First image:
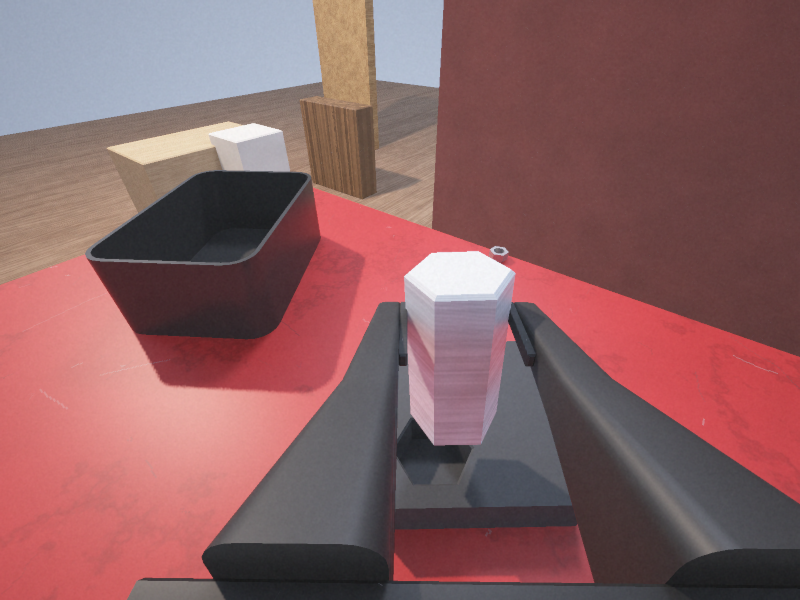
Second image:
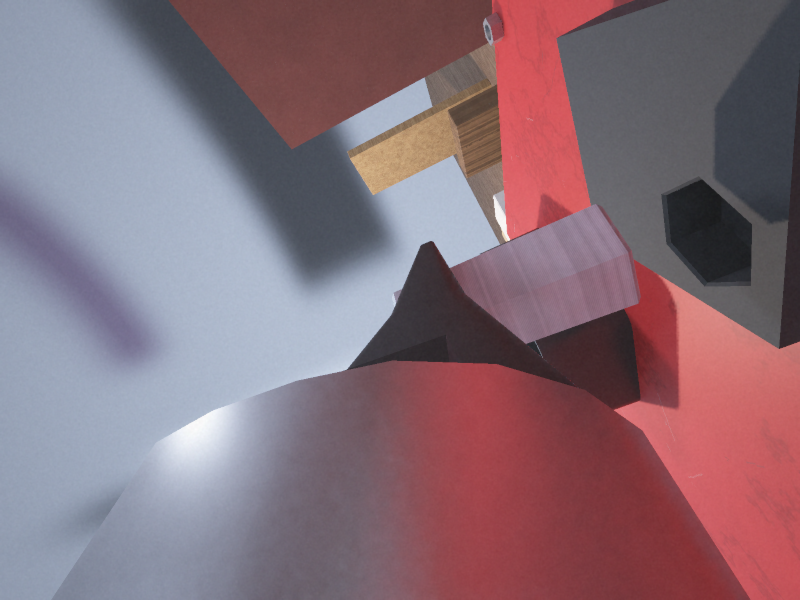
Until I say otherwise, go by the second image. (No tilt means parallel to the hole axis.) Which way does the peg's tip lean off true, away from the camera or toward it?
Toward
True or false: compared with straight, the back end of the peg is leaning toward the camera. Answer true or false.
false
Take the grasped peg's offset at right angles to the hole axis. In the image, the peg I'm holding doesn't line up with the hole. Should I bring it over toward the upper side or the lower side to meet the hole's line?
lower
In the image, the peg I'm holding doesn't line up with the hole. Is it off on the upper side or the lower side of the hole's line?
upper
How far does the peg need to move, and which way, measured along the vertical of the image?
5.1 mm toward the bottom
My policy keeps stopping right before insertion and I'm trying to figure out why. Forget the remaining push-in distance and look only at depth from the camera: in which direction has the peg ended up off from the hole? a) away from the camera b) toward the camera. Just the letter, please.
b
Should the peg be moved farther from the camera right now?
Yes
